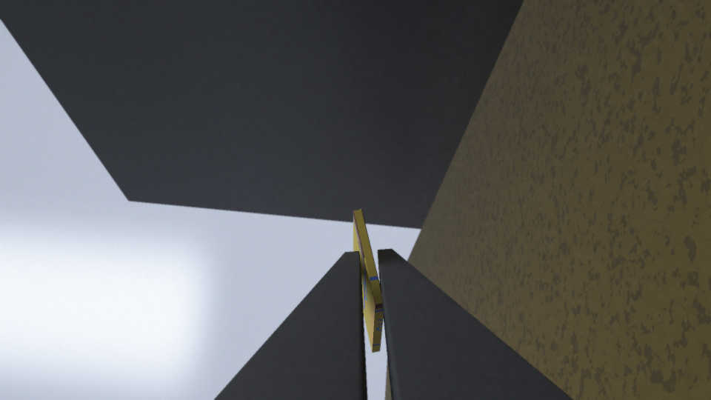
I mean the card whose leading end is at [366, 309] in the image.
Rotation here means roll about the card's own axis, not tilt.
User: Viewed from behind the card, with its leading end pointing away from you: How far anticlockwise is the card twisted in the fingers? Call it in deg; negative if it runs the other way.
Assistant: +8.2
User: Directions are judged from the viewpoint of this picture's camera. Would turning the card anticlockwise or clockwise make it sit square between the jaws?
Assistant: clockwise
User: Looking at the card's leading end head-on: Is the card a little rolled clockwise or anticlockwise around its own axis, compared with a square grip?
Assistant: clockwise
